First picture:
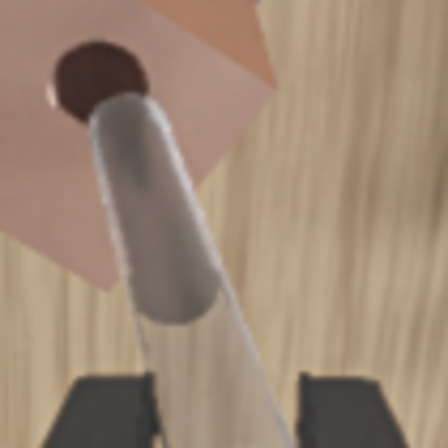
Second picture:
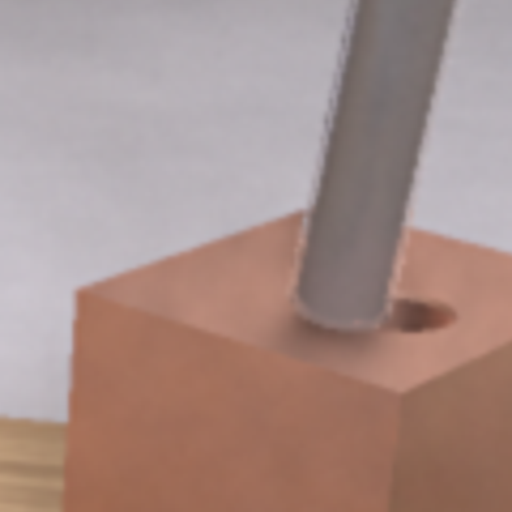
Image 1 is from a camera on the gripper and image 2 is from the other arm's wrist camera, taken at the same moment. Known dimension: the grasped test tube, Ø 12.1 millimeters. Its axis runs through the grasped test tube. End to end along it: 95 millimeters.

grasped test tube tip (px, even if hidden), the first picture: [127, 128]
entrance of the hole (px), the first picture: [98, 86]
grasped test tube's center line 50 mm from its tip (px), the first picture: [173, 278]
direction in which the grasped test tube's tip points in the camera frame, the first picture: [-0.17, -0.19, 0.97]
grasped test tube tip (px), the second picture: [337, 310]
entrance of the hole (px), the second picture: [391, 309]
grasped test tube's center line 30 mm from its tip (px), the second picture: [389, 75]
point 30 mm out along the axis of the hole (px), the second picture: [418, 67]
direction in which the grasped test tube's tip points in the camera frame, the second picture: [-0.09, 0.90, 0.42]
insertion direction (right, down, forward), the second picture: [-0.01, 0.95, 0.32]
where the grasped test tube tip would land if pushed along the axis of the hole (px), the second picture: [336, 317]
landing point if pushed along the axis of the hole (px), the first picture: [127, 125]
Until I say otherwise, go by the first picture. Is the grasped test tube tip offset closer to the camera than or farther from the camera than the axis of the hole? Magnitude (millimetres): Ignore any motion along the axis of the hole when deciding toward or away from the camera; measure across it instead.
farther, 7 mm
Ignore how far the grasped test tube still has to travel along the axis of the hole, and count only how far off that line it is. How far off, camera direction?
7 mm too far from the camera.
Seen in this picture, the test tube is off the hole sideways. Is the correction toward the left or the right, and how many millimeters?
Toward the left, 4 mm
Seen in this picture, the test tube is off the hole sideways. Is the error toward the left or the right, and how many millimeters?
Toward the right, 4 mm
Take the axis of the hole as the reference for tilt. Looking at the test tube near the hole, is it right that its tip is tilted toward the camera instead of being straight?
No
